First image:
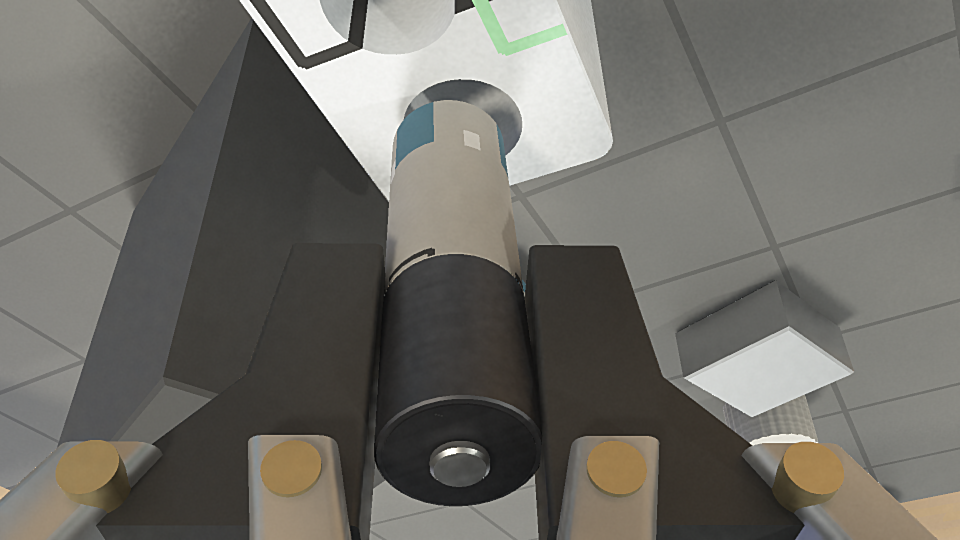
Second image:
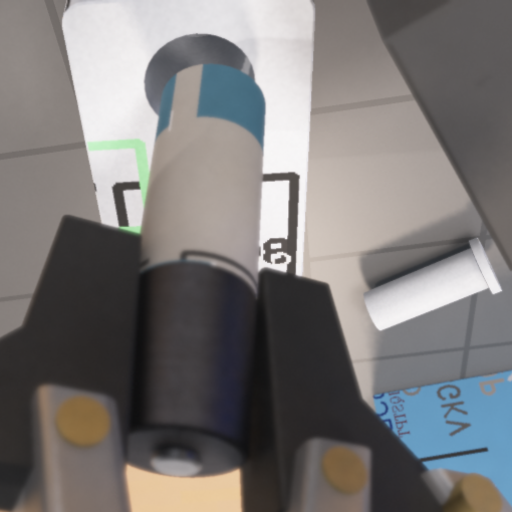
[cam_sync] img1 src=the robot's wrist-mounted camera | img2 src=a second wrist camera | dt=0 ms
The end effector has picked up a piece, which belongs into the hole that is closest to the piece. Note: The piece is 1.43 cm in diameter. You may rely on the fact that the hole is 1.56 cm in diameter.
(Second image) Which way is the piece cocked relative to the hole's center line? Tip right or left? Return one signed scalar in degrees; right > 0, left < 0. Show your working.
Tip at x=213, y=103
50 mm back along its center line: x=177, y=455
If it were straight, that would be at x=234, y=408
The difference has a component of 61.3 px left
At about 10.57 px/mm, that's 61.3 / 10.57 = 5.8 mm
Its back end leans asin(5.8 / 50) = 7° that way, so its tip points right
Answer: +7
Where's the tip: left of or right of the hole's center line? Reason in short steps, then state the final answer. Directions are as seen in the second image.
Tip at x=213, y=103, hole at x=199, y=85
Gap along the axis ≈ 3.9 mm
Pushed straight in, it lands at x=212, y=87
Its miss has a component of 12.9 px right
Scale that way ≈ 7.14 px/mm
Offset = 12.9 / 7.14 = 1.8 mm
Answer: right
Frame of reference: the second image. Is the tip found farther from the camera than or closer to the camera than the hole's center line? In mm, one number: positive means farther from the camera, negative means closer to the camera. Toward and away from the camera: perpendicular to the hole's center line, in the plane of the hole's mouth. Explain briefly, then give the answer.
The second image: tip at x=213, y=103, hole at x=199, y=85
The first image: tip at x=448, y=148, hole at x=462, y=126
Let g be the gap along the axis, d the offset away from the second image's camera, and s the offset to the right in the second image
s ≈ 1.8 mm
In the second image it looks 2.4 mm out along the axis: 0.52 g + 0.86 d - 0.01 s = 2.4
In the first image it looks 2.8 mm out along the axis: 0.67 g - 0.68 d + 0.3 s = 2.8
Solving: g = 3.9 mm, d = 0.5 mm
Answer: +0.5
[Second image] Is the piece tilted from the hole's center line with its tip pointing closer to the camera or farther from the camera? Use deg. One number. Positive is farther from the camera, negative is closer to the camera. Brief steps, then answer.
Tip at x=213, y=103
50 mm back along its center line: x=177, y=455
If it were straight, that would be at x=234, y=408
The difference has a component of 55.1 px farther from the camera
At about 5.91 px/mm, that's 55.1 / 5.91 = 9.3 mm
Its back end leans asin(9.3 / 50) = 11° that way, so its tip points closer to the camera
Answer: -11
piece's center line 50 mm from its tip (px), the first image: x=459, y=457
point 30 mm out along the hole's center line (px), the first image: x=462, y=312
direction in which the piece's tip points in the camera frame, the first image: [-0.05, -0.62, 0.78]
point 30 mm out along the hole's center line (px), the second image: x=206, y=227
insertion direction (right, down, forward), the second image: [-0.03, -0.70, 0.71]
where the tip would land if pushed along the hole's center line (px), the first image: x=448, y=128
